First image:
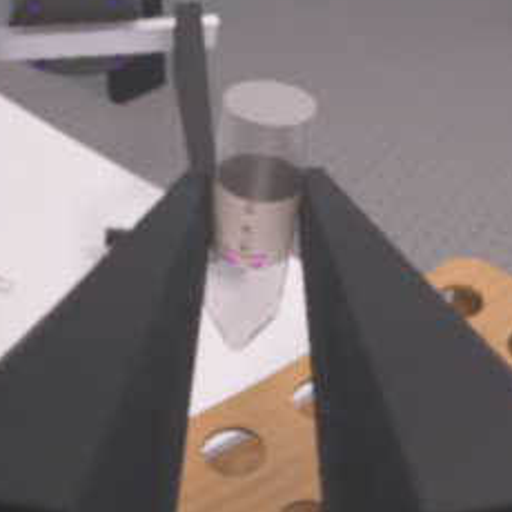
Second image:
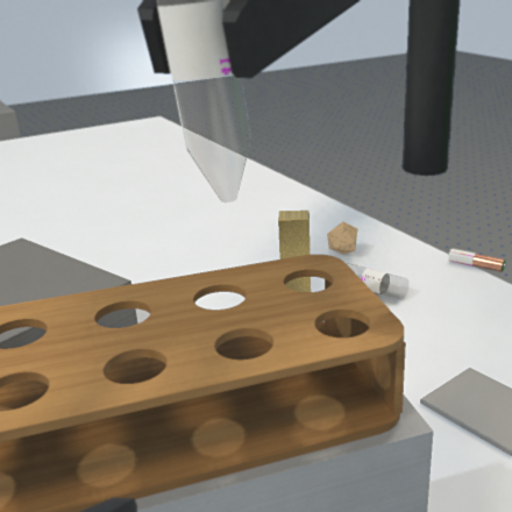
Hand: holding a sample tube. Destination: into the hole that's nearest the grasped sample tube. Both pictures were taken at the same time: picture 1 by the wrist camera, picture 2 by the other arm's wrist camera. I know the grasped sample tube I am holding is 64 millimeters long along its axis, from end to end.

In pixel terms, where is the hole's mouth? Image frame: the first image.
(233, 450)
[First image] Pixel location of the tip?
(235, 345)
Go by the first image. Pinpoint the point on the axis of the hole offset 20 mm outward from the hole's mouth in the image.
(233, 410)
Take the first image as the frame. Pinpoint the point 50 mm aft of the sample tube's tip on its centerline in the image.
(261, 167)
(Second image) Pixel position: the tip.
(228, 200)
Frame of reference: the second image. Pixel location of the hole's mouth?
(244, 343)
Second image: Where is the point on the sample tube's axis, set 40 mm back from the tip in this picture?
(200, 38)
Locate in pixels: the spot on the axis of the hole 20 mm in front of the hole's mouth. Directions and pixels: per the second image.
(239, 282)
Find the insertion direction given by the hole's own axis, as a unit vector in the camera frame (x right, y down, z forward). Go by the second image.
[0.01, 0.89, 0.45]
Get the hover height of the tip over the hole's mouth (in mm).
44.5 mm
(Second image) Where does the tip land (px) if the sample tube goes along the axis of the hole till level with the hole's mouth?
(240, 345)
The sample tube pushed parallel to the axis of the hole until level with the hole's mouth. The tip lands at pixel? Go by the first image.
(236, 446)
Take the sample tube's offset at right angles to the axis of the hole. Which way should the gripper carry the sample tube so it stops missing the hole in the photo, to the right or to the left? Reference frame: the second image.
It should carry it to the right.
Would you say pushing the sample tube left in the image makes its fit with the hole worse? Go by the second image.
Yes
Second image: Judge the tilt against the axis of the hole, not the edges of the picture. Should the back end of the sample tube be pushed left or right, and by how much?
Right, 5.3°
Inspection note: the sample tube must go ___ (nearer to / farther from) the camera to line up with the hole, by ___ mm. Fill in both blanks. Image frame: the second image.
Farther from, 1.2 mm
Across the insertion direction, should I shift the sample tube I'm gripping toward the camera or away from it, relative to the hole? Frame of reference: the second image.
I should shift it away from the camera.
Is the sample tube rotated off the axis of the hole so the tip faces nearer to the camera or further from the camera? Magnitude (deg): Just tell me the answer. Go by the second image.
nearer, 2.2°
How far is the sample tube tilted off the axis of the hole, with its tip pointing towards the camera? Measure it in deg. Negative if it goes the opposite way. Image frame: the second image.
2.2
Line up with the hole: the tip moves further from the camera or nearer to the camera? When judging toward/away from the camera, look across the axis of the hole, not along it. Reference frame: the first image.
nearer
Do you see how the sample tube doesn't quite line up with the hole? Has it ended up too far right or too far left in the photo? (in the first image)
It's ended up too far right.
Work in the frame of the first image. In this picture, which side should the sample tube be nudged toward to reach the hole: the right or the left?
It should be nudged toward the left.
